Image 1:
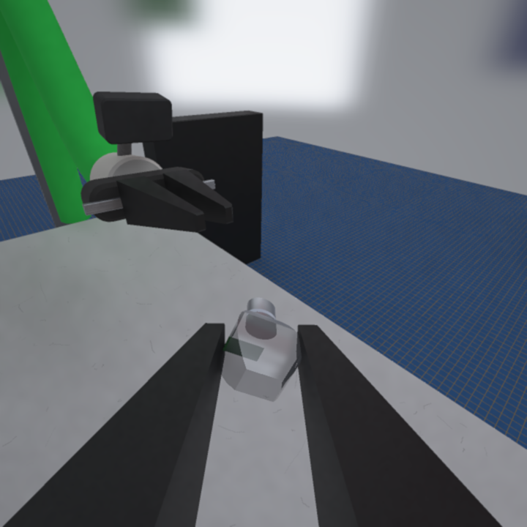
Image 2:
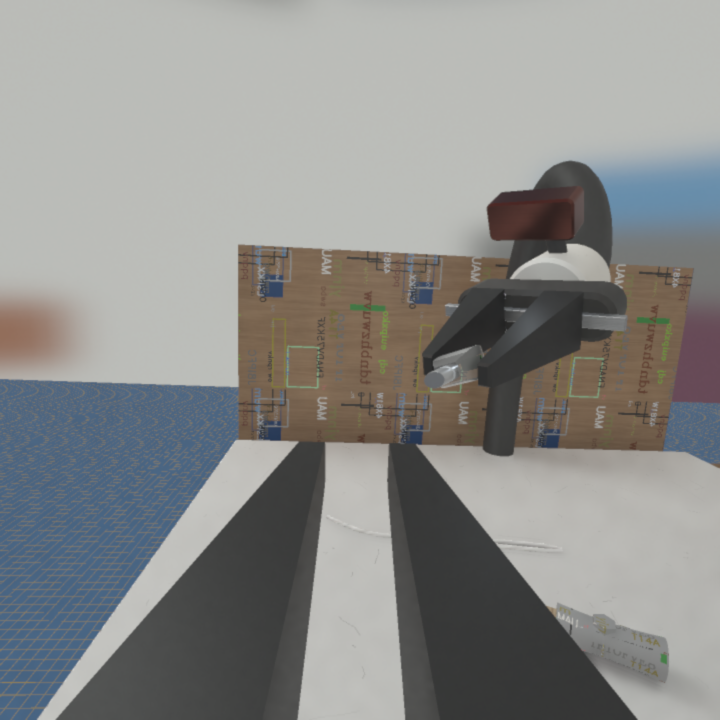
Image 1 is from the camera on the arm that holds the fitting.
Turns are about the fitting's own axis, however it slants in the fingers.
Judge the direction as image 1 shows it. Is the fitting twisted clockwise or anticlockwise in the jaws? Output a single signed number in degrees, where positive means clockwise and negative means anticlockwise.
23
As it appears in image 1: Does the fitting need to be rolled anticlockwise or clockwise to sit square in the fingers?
Anticlockwise
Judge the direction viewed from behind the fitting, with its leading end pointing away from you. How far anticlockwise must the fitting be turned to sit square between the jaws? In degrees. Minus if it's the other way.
23
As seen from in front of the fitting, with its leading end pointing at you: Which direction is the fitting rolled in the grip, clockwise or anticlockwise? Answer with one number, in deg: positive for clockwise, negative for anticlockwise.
-23
